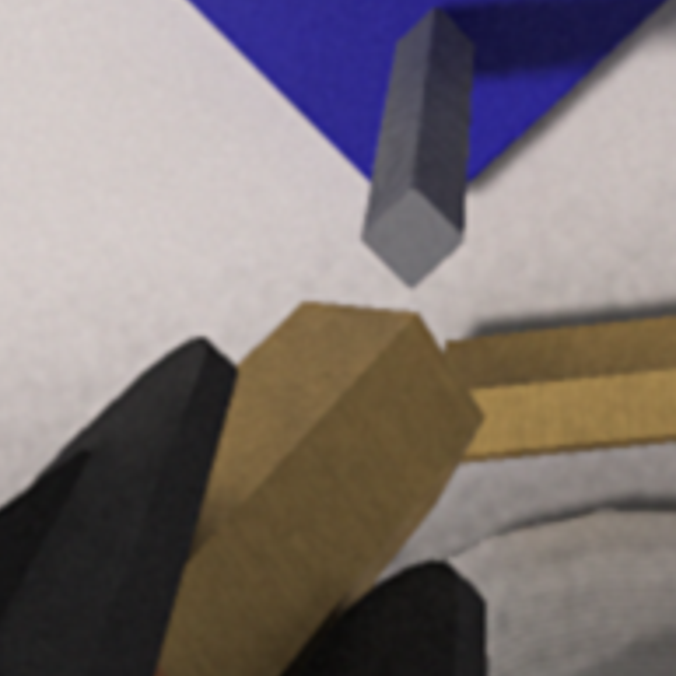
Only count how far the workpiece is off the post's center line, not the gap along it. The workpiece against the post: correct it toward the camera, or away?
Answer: away
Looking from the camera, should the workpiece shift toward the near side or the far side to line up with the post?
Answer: Far side
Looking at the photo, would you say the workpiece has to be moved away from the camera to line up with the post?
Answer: Yes
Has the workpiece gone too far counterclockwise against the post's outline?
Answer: No
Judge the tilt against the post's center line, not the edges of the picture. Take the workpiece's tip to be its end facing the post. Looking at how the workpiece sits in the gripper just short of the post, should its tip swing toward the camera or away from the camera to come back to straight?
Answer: Its tip should swing 11° away from the camera.
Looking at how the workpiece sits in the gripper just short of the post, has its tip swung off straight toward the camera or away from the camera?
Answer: Its tip has swung 11° toward the camera.
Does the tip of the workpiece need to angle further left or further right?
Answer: Further left
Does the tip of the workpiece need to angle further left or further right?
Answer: Further left
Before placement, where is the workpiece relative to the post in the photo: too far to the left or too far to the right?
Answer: It's too far to the left.
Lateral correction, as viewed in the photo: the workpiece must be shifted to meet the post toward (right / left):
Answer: Right
